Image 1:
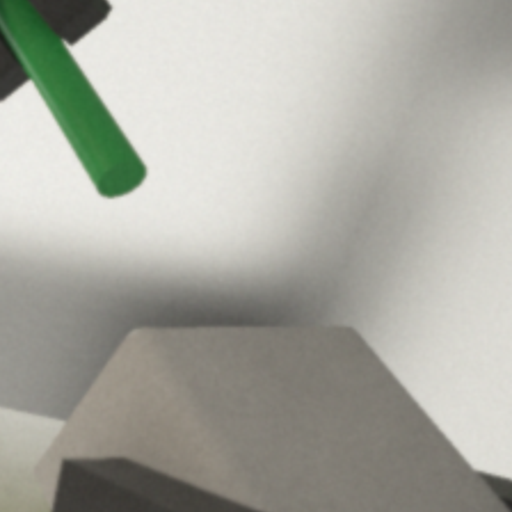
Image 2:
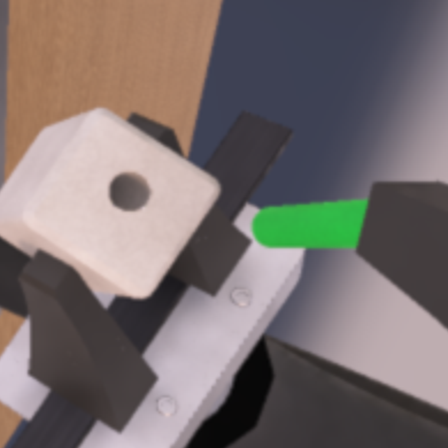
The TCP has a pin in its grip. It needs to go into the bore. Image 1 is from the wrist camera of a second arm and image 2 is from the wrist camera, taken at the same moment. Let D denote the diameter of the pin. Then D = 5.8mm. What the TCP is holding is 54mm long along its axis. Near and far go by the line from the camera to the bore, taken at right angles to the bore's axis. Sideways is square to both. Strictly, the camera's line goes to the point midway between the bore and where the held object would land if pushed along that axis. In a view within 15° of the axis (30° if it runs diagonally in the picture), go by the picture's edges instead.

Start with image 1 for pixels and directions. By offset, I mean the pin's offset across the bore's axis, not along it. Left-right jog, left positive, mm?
6.7 mm

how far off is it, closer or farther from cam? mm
closer, 7.8 mm

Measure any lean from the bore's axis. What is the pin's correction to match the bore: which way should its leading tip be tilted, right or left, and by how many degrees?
Right, 2.3 degrees

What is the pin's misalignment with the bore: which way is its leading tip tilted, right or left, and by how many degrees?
Left, 2.3 degrees
